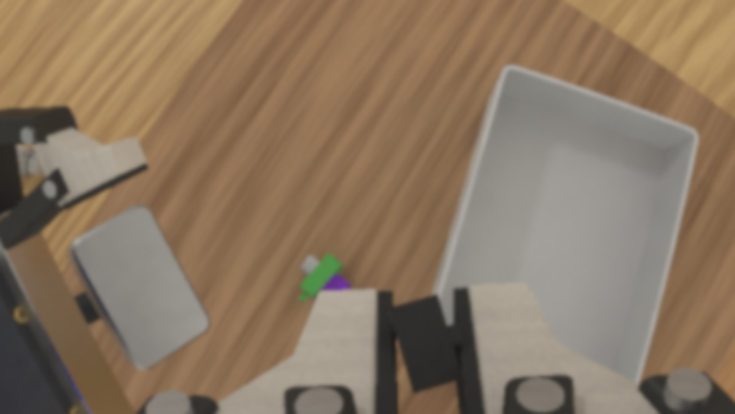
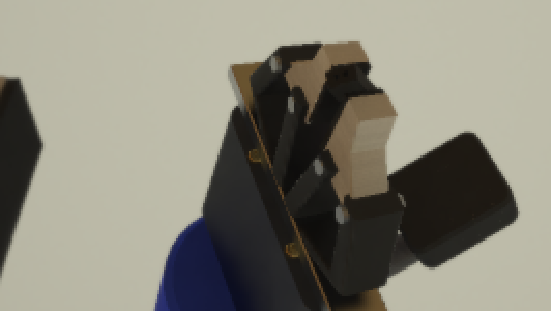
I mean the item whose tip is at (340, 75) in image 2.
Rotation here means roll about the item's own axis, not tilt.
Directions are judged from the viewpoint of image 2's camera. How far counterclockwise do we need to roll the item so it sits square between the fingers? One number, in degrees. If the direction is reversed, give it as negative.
14
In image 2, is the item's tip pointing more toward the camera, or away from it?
Toward
